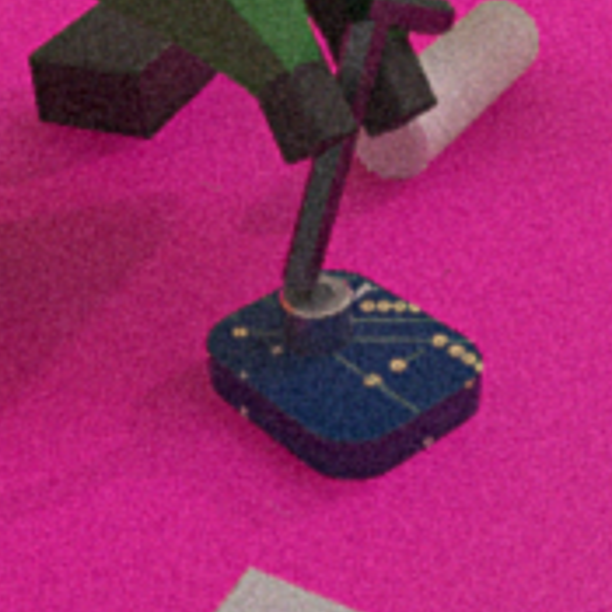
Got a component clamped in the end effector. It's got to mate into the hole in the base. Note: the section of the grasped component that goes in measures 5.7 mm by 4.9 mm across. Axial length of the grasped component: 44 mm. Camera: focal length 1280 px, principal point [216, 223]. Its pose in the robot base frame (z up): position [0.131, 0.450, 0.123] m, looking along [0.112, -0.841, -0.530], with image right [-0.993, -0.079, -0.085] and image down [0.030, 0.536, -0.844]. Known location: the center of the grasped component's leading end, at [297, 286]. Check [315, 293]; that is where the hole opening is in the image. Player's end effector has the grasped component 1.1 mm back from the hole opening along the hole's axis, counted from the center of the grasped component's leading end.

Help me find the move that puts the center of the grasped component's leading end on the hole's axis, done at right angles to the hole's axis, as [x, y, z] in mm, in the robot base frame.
[-2.5, 0.3, 0.0]
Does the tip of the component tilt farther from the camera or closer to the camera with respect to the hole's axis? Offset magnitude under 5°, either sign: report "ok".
Closer
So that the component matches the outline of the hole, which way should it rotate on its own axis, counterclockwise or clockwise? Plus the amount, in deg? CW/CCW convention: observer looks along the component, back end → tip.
Unclear from this view: somewhere between 23° clockwise and 13° counterclockwise. A closer look or another angle would help.
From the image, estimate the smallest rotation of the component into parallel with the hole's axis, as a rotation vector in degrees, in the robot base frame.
[-17, 17, 0]
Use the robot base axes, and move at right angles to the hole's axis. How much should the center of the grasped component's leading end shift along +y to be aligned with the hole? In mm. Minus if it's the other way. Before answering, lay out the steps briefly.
Move right ≈ 2.5 mm, along [-1.00, -0.05, 0.00]
Move farther from the camera ≈ -0.4 mm, along [0.05, -1.00, 0.00]
y: 2.5 × -0.05 + -0.4 × -1.0 = 0.3 mm
Answer: 0.3
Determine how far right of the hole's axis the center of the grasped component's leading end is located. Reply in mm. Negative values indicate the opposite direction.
-2.5
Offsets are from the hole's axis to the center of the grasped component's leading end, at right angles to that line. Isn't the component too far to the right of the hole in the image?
No
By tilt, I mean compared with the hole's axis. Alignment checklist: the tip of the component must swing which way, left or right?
right
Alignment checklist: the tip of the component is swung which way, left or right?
left
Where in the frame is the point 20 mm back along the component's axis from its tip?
[333, 154]
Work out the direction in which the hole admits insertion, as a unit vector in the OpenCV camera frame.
[0.09, 0.84, 0.53]
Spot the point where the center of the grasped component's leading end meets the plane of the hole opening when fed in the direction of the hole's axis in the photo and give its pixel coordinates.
[298, 292]
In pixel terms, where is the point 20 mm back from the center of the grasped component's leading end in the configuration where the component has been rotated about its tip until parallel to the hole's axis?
[290, 166]
